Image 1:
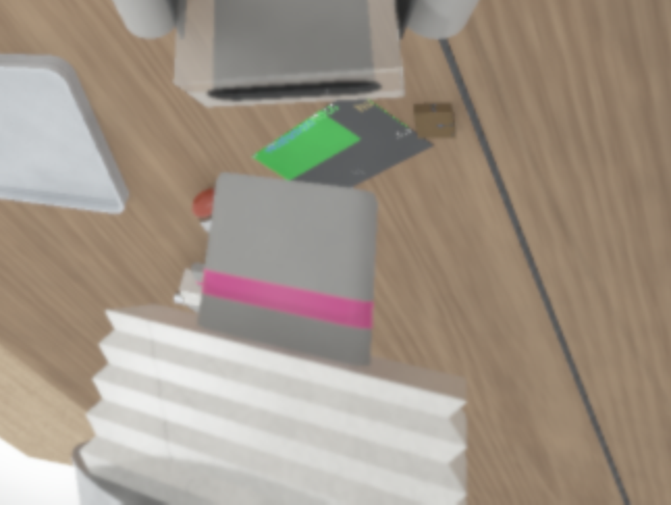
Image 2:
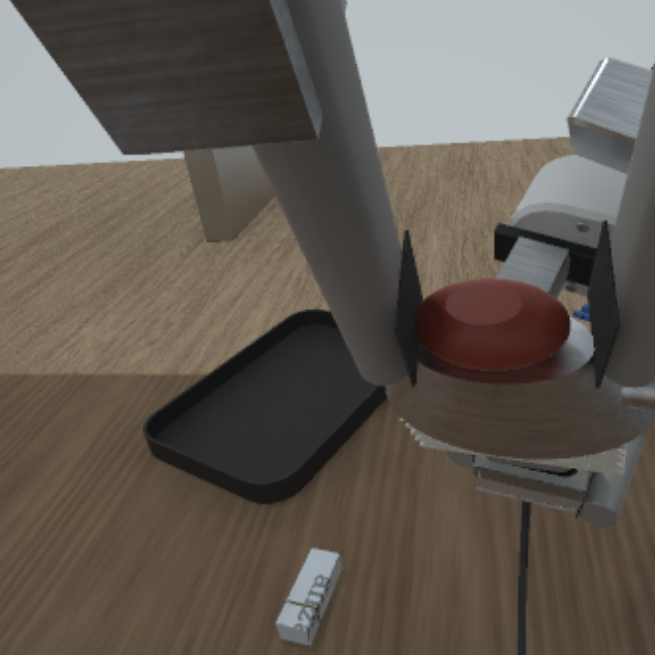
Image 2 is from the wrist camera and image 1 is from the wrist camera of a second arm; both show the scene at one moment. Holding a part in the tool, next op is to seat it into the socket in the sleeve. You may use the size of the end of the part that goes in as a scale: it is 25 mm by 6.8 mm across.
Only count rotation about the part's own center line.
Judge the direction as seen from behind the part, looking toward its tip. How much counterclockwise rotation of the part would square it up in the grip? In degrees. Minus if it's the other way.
9
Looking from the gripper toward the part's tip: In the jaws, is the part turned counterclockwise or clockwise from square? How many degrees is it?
9° clockwise
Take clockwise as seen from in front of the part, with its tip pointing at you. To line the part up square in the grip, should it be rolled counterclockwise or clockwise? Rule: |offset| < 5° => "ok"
clockwise
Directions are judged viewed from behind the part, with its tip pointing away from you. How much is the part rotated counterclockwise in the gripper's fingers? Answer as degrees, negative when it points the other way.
-9
